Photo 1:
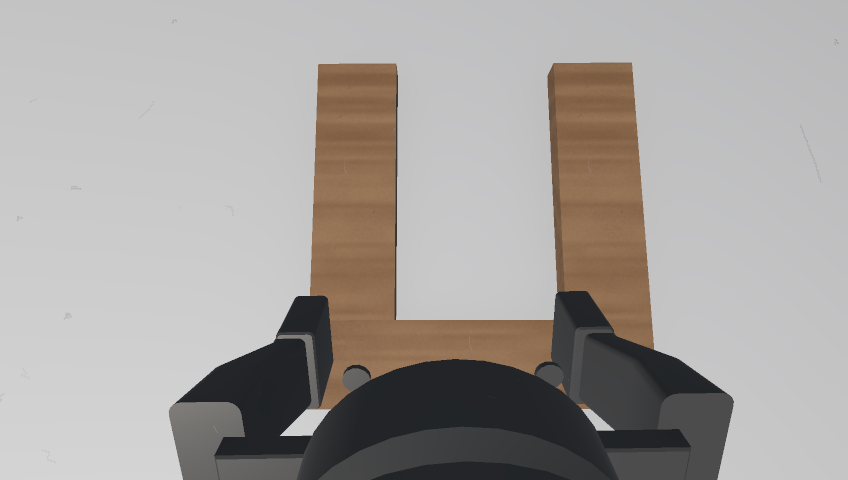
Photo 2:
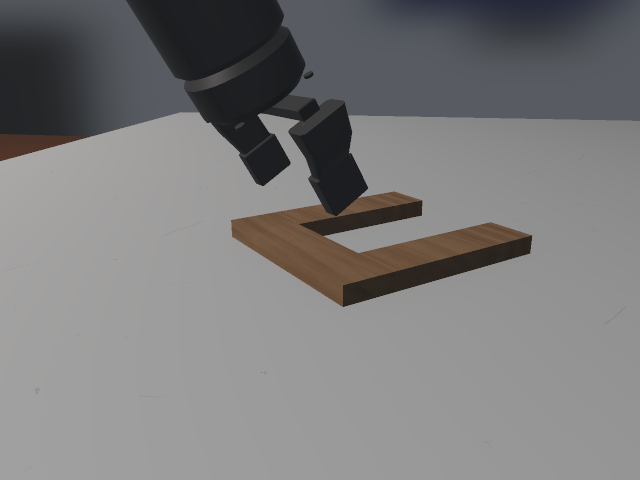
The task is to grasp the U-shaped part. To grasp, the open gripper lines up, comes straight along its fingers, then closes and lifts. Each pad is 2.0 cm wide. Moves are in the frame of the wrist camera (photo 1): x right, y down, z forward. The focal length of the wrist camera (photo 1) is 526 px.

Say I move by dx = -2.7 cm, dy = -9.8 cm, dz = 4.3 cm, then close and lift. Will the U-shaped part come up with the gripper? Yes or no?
Yes

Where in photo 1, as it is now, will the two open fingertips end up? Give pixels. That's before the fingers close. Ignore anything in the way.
[280, 47] and [452, 44]
